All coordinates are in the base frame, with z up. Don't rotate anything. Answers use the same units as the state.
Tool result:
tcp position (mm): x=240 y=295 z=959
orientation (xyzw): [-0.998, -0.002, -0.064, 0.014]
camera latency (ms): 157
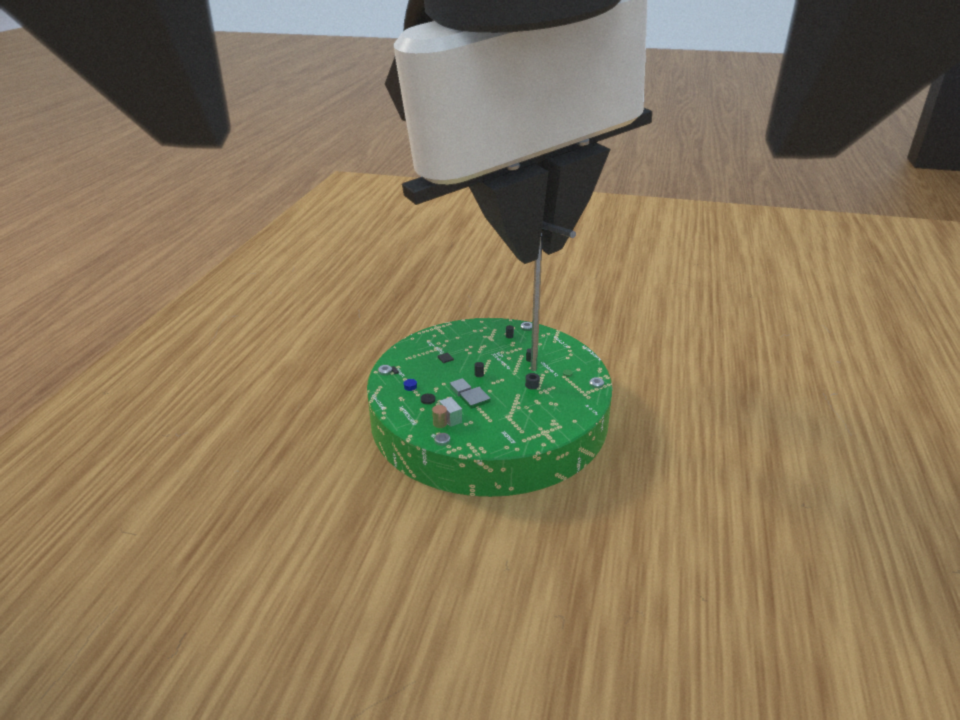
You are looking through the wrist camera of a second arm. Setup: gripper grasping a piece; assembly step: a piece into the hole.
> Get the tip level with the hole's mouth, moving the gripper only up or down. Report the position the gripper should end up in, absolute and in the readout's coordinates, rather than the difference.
x=240 y=295 z=956
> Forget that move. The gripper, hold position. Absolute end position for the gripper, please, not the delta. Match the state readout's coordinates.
x=240 y=295 z=959
